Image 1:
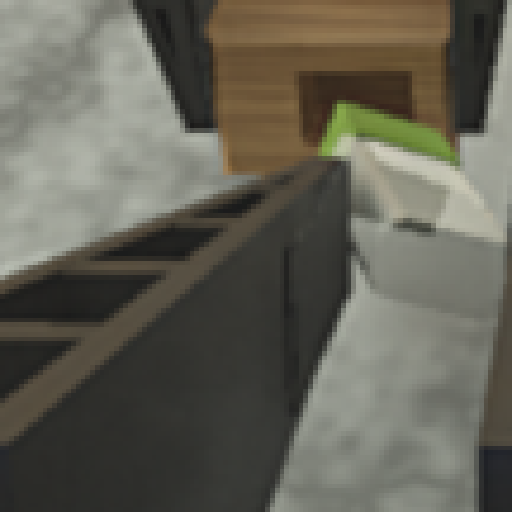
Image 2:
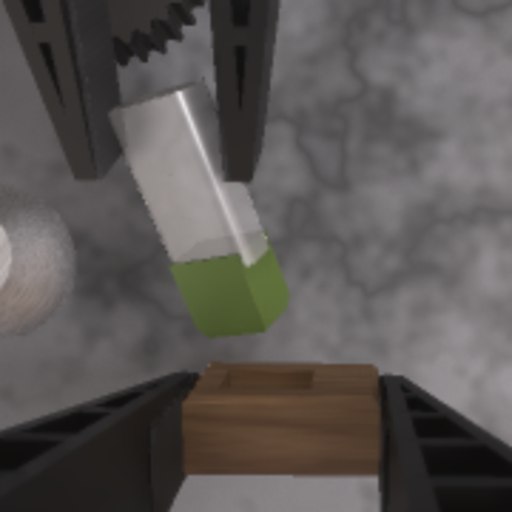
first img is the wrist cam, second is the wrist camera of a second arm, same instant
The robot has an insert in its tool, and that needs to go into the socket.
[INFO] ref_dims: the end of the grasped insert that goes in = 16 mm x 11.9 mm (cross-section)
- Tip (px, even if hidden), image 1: (372, 146)
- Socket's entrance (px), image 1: (356, 110)
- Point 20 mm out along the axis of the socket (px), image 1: (339, 178)
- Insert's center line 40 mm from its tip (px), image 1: (432, 248)
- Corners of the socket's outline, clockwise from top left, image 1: (295, 70), (412, 72), (416, 148), (303, 147)
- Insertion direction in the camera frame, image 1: [-0.01, -0.51, 0.86]
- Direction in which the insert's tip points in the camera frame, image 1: [-0.33, -0.30, 0.90]
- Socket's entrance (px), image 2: (268, 378)
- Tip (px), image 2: (248, 323)
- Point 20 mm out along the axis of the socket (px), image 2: (267, 283)
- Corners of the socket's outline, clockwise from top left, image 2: (230, 368), (314, 369), (310, 388), (218, 387)
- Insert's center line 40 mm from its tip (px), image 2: (170, 134)
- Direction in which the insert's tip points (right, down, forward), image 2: [0.30, 0.86, 0.42]
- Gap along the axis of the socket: 12 mm
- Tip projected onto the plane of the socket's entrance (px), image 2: (249, 378)
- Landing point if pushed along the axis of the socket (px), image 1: (381, 107)

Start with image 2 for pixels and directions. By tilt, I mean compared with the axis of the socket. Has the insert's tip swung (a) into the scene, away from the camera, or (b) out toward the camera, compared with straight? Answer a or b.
a

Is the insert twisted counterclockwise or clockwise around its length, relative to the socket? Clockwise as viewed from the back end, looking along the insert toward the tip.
Clockwise

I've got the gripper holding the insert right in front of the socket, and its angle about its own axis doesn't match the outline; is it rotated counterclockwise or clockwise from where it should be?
It's rotated 24° clockwise from where it should be.

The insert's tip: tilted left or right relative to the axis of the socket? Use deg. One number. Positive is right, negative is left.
+20

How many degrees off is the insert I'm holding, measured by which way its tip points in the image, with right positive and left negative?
20°

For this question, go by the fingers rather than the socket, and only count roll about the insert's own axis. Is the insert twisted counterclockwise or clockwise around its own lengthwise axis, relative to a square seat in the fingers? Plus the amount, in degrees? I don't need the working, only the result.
Clockwise, 22°

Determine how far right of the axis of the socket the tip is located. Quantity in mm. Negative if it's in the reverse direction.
-4

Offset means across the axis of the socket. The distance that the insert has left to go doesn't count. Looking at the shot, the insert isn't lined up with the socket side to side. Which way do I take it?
Right

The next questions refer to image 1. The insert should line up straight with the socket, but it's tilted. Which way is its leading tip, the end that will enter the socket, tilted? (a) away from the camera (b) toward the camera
a

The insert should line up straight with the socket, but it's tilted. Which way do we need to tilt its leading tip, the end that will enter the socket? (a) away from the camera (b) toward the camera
b
